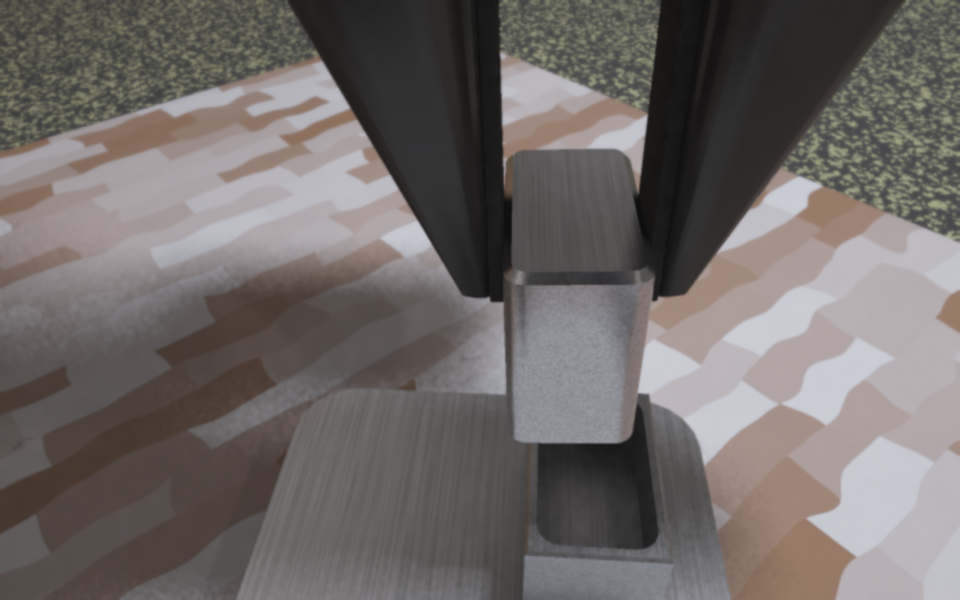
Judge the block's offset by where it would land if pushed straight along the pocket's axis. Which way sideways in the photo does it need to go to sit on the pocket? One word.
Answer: right
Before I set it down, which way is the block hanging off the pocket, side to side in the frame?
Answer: Left
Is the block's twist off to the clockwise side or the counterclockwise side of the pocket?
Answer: counterclockwise
